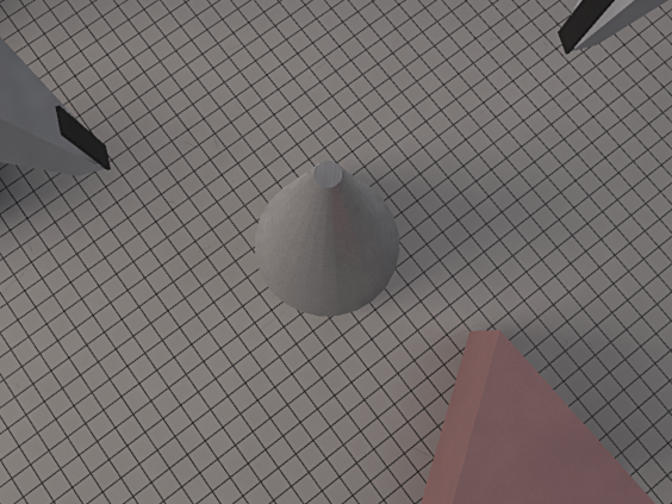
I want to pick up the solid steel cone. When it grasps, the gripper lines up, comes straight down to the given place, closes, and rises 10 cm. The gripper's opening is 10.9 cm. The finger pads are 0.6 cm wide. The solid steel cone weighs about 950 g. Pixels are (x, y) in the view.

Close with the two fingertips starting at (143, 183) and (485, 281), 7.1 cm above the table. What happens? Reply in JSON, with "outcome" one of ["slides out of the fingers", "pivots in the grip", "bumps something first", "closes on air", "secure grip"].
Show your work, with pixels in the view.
Way in: clear.
The fingers overlap it by 1.5 cm from their tips.
They meet a corner or a slope.
That's too steep for friction to hold.
Answer: {"outcome": "slides out of the fingers"}
